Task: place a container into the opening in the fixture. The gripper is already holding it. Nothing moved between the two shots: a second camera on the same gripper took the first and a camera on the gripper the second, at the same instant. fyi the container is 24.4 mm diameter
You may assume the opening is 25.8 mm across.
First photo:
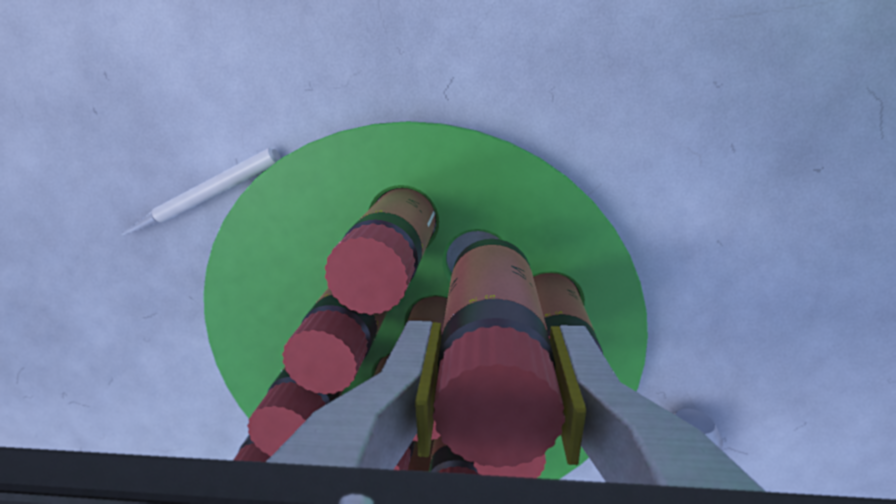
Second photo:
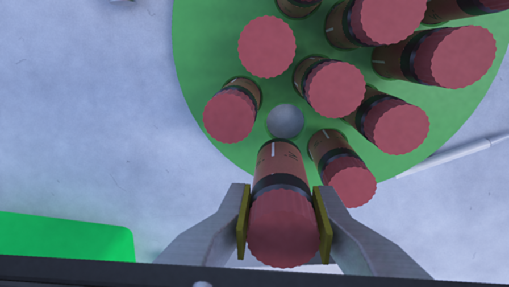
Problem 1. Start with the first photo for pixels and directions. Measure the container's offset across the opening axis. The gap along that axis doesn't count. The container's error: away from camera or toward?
Toward the camera.
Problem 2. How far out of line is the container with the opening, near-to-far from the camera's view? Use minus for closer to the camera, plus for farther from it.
-10 mm
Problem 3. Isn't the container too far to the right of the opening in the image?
Yes
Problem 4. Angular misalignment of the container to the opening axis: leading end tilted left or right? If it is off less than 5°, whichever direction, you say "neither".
neither
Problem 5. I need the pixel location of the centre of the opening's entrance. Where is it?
[477, 262]
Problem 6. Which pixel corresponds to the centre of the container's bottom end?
[491, 272]
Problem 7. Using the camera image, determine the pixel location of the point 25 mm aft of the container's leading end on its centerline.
[493, 311]
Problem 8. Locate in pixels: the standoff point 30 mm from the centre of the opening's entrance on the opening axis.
[474, 297]
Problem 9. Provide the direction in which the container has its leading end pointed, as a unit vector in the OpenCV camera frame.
[0.08, -0.36, 0.93]
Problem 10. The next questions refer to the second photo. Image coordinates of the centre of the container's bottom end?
[279, 157]
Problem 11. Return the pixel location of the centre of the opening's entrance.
[285, 123]
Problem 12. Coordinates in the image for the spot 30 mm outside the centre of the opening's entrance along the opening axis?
[288, 138]
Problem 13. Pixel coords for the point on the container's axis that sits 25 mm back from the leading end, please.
[280, 179]
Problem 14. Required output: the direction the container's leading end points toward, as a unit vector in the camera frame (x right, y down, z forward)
[0.08, -0.36, 0.93]
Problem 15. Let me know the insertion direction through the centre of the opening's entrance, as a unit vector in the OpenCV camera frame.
[0.06, -0.36, 0.93]
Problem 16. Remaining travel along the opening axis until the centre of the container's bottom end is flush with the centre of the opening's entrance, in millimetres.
32 mm
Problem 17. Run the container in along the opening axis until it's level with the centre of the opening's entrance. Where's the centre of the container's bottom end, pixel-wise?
[277, 137]
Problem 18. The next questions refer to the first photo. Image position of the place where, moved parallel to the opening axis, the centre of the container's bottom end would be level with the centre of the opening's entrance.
[491, 238]
